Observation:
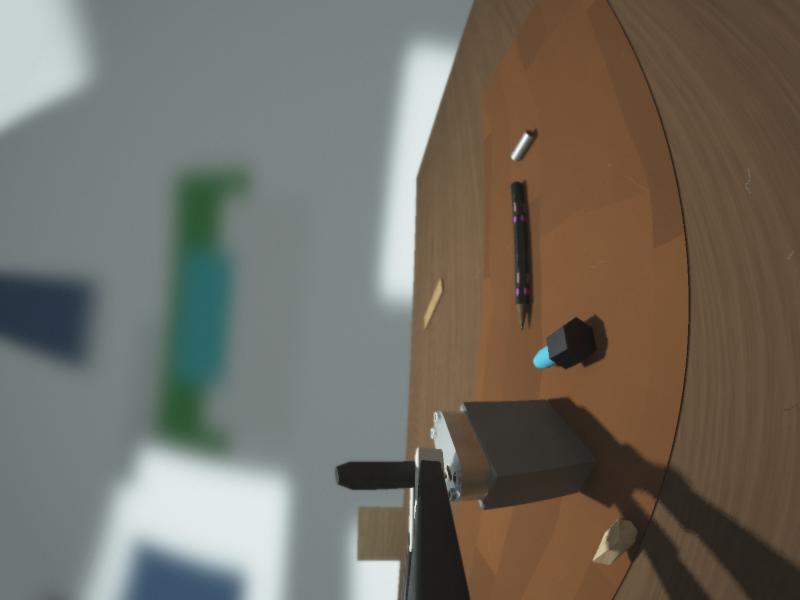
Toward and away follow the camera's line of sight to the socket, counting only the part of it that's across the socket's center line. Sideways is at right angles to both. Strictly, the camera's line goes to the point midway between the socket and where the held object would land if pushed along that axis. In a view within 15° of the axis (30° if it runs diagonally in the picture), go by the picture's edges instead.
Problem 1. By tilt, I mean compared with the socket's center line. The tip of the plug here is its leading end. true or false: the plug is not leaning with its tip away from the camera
false
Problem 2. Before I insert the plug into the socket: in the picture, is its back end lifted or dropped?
Dropped
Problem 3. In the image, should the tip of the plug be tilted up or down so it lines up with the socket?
down
